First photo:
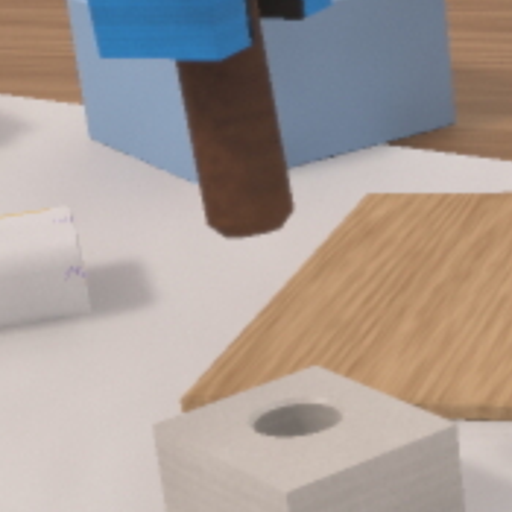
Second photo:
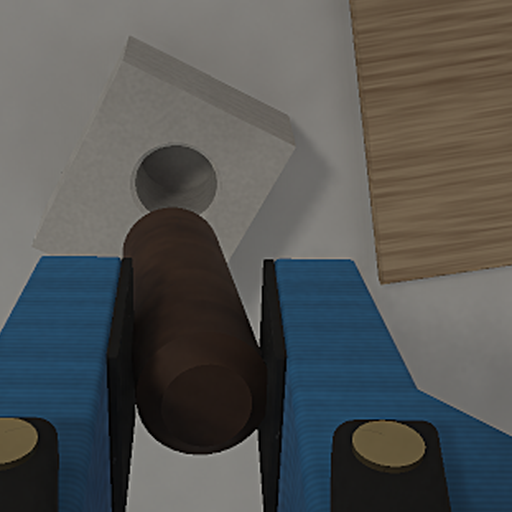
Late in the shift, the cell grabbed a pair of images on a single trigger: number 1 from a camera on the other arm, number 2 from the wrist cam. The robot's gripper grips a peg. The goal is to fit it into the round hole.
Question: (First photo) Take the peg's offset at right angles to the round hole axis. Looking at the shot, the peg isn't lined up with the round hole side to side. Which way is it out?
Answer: Left
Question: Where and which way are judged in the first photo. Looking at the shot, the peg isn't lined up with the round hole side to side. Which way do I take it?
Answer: Right
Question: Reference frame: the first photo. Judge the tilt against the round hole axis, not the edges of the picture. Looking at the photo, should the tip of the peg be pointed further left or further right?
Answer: It should be pointed further left.
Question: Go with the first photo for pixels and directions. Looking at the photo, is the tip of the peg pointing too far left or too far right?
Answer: It's pointing too far right.
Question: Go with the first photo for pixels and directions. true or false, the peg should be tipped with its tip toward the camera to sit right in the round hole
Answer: false
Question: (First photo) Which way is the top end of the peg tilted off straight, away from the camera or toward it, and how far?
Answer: Away from the camera, 9 degrees
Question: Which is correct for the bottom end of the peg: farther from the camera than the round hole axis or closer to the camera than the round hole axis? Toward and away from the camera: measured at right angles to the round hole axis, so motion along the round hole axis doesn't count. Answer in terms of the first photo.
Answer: farther
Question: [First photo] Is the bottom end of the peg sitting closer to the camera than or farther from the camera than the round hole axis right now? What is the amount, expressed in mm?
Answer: farther, 1.5 mm
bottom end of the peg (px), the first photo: [253, 232]
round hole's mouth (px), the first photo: [297, 416]
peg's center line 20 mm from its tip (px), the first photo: [224, 78]
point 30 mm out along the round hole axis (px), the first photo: [270, 204]
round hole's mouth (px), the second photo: [176, 185]
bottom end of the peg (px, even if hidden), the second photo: [169, 248]
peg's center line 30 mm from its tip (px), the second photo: [195, 356]
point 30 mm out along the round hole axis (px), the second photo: [169, 286]
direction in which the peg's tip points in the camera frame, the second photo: [-0.13, -0.31, 0.94]
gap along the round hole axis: 26.1 mm
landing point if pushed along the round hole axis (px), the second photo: [175, 166]
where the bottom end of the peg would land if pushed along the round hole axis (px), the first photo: [277, 414]
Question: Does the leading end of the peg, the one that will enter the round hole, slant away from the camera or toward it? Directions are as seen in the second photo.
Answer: away
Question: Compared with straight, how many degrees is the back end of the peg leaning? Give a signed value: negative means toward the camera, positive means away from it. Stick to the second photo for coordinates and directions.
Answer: -8°
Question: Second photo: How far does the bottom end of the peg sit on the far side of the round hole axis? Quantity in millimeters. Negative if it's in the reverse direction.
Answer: -3.0
